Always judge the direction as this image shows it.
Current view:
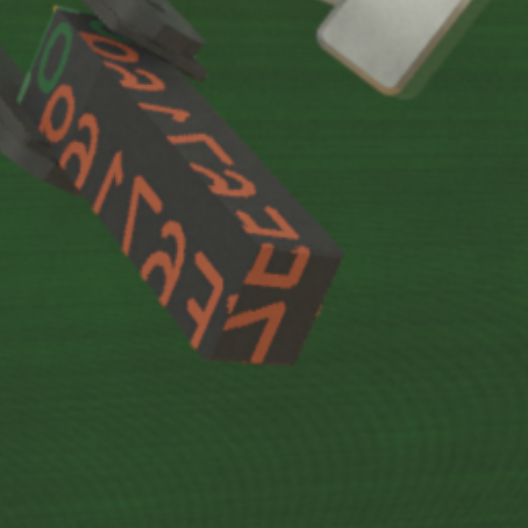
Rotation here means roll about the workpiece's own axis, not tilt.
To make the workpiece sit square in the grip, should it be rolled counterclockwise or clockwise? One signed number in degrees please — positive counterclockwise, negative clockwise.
-17
